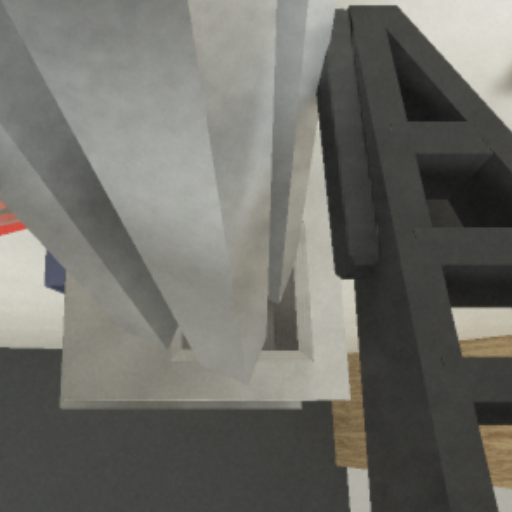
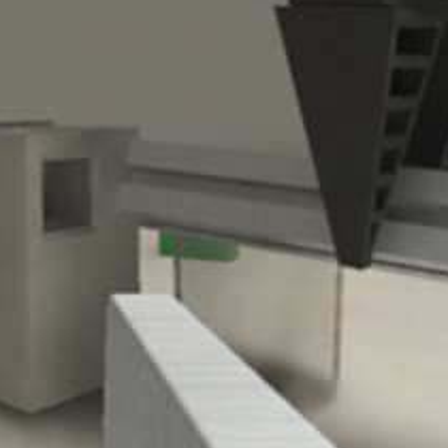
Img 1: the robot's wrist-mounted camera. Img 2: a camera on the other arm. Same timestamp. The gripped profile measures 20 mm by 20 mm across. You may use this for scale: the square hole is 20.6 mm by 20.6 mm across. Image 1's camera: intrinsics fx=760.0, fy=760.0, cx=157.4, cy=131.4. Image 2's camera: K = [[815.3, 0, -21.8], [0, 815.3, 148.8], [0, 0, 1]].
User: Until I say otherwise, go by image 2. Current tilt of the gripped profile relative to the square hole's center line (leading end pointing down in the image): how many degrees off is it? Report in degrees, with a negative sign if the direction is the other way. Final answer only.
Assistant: -3
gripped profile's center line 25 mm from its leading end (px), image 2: [225, 197]
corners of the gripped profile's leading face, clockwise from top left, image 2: [132, 138], [160, 162], [143, 228], [113, 208]
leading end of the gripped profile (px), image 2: [137, 184]
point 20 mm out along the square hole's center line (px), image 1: [264, 268]
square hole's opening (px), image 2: [72, 194]
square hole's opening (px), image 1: [240, 288]
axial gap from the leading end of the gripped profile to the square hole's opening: 17 mm
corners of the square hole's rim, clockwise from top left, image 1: [181, 229], [294, 231], [301, 349], [182, 348]
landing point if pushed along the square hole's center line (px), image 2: [90, 180]
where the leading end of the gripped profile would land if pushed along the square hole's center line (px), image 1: [195, 308]
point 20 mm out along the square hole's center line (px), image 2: [126, 200]
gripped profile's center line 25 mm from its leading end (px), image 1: [197, 249]
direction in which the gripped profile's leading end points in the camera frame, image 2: [-0.79, -0.10, 0.61]

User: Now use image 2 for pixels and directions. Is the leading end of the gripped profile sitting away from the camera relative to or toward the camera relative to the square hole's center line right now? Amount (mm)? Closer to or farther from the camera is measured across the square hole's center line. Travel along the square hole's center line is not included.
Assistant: 7 mm away

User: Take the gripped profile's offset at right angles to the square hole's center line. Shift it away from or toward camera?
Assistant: Toward

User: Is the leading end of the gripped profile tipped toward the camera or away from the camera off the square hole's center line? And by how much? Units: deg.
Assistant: 12° toward
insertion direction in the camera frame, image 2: [-0.65, -0.04, 0.76]

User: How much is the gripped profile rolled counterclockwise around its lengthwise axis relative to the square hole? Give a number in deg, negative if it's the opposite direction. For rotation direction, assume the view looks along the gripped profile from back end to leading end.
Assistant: -24

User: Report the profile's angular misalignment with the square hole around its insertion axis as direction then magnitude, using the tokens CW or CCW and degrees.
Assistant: CW 24
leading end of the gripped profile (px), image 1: [210, 294]

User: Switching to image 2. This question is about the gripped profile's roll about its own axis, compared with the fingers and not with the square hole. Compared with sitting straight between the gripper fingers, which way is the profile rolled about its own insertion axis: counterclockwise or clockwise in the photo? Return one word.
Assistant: clockwise

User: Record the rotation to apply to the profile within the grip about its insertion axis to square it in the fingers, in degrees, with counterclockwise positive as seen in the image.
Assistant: +24°

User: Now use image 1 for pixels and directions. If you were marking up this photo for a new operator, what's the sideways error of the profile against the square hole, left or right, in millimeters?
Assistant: Left, 8 mm

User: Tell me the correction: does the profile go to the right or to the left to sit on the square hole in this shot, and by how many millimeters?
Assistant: To the right, 8 millimeters
